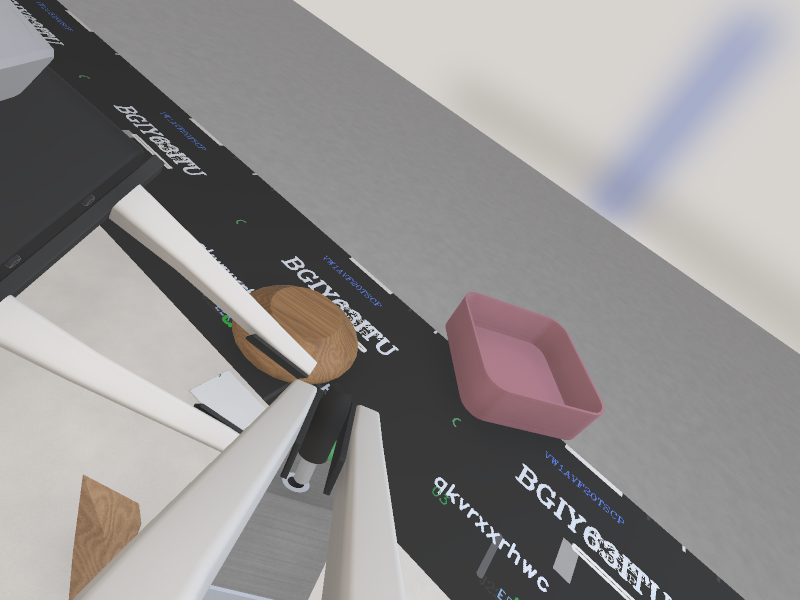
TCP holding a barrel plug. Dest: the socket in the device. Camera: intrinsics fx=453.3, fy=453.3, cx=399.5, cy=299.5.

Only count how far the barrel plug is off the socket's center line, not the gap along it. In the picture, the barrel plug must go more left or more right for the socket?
More left
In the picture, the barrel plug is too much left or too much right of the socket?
Too much right
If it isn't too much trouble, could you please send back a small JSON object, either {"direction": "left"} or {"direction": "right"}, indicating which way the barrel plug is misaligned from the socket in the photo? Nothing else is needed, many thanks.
{"direction": "right"}
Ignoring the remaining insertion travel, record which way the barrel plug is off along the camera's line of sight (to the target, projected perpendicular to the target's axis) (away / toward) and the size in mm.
Toward, 2 mm
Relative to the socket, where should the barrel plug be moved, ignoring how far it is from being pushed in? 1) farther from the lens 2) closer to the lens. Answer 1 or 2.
1
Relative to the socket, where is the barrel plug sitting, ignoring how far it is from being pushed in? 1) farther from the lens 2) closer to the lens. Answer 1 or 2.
2
